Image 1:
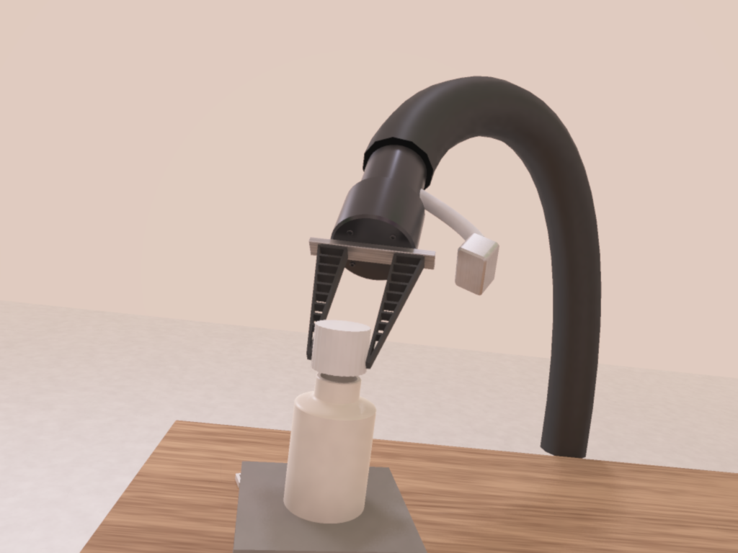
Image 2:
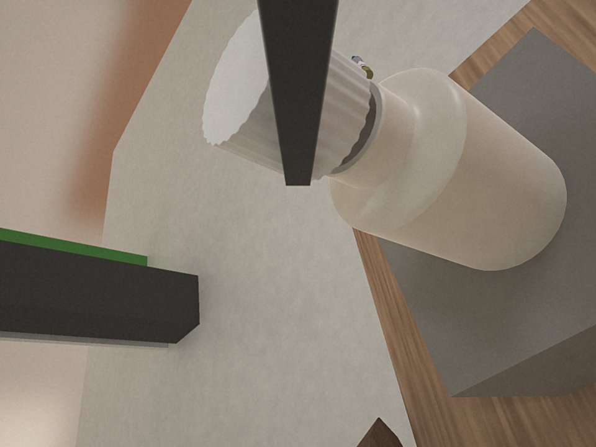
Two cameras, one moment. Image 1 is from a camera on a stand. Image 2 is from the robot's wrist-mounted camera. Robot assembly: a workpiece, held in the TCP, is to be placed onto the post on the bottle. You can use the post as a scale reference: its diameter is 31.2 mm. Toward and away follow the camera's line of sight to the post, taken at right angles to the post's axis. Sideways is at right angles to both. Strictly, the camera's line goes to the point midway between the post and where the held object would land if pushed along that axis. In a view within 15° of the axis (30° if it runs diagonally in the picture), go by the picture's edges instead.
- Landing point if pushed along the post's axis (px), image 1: (337, 377)
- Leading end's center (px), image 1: (338, 368)
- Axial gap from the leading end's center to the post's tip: 6.3 mm
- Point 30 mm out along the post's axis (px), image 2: (261, 83)
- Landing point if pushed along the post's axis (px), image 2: (337, 130)
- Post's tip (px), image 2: (343, 127)
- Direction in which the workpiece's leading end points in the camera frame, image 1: [-0.11, 0.99, 0.09]
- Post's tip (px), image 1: (338, 376)
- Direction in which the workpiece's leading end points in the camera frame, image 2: [0.77, 0.26, 0.58]
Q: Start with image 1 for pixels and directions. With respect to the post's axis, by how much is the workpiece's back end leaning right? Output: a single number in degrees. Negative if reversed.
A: -1
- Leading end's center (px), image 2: (322, 122)
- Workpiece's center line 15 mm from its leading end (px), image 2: (282, 100)
